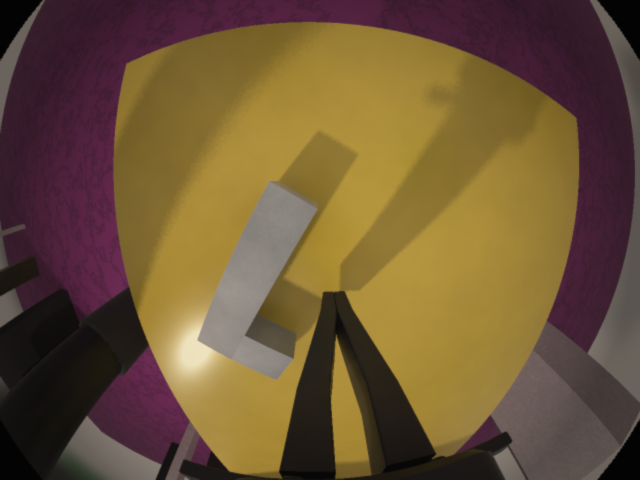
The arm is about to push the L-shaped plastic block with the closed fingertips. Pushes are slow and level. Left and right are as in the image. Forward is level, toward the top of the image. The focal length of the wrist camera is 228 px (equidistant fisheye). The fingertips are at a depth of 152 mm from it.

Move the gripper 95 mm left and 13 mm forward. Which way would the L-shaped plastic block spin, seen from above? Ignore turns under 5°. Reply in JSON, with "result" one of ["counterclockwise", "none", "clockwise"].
{"result": "counterclockwise"}

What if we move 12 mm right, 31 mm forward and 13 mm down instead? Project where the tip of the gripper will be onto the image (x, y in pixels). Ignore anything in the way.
(350, 256)

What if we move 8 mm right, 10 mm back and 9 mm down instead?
(343, 310)

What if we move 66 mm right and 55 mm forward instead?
(432, 227)
